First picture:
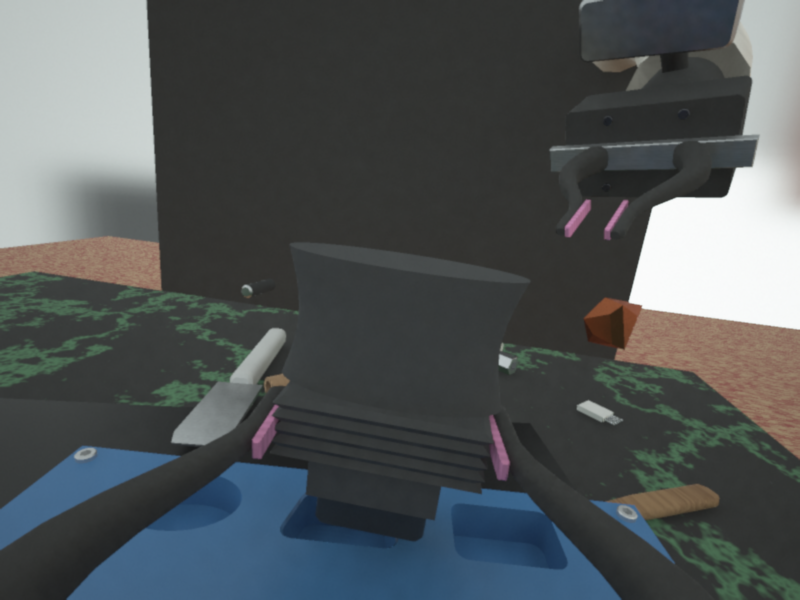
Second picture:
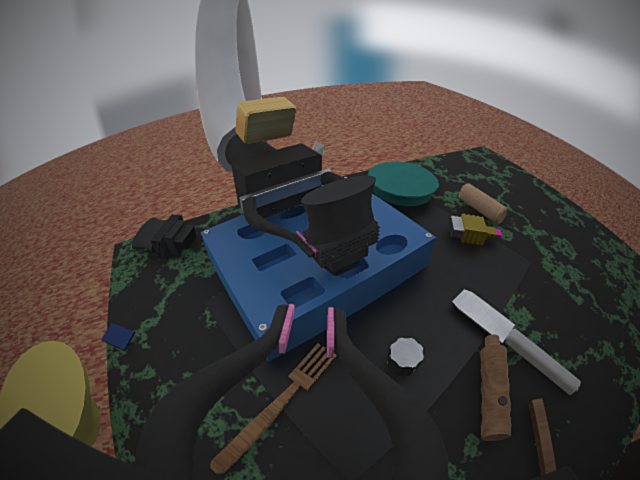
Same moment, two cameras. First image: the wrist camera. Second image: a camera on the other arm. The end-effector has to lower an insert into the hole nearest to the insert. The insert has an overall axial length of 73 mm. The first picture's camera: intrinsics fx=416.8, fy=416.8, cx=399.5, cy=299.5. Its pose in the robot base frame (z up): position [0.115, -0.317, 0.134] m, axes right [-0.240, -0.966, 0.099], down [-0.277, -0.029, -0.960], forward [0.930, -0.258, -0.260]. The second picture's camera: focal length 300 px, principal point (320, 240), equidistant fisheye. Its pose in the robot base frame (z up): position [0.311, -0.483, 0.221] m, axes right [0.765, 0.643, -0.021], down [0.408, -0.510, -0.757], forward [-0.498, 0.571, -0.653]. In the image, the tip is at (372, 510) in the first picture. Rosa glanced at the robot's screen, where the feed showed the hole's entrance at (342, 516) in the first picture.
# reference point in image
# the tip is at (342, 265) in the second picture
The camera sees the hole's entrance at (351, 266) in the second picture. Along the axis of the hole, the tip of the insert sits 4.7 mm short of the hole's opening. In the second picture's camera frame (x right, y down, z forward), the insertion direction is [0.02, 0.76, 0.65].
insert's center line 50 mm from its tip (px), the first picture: (395, 350)
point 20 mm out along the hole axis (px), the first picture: (347, 457)
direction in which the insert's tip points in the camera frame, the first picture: [-0.13, 0.95, 0.28]
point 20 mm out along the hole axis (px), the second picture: (352, 248)
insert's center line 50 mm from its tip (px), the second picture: (341, 216)
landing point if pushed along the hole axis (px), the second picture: (341, 269)
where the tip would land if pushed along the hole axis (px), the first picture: (371, 524)

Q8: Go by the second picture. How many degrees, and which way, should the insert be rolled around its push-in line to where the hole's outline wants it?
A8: 4.6° counterclockwise.

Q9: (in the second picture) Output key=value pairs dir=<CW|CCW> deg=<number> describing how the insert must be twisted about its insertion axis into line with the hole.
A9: dir=CCW deg=4.6

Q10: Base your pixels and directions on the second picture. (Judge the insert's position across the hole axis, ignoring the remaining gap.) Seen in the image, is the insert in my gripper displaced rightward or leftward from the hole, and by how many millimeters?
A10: Leftward, 7.8 mm

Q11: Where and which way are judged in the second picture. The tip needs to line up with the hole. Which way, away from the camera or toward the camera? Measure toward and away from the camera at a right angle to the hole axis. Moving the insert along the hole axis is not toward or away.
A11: away

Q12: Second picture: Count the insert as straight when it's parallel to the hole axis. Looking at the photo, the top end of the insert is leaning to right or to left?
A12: left

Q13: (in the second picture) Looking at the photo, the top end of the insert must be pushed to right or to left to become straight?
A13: right

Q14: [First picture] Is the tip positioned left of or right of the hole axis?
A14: right

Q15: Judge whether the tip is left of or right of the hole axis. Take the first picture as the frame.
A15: right

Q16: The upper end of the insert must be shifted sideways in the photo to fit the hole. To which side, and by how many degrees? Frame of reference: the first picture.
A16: Left, 2.0°
